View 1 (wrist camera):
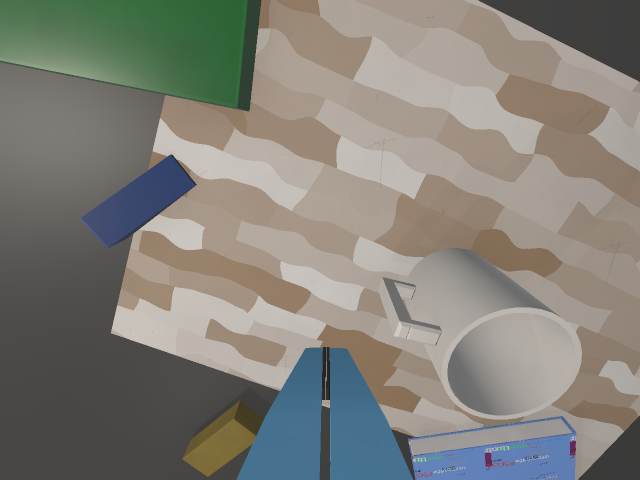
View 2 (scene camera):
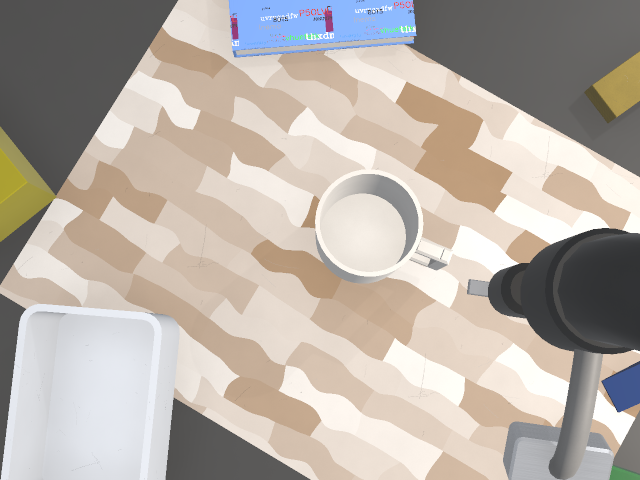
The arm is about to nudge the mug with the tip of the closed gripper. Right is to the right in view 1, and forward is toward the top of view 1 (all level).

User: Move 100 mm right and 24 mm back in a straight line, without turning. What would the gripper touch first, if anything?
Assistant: Nothing
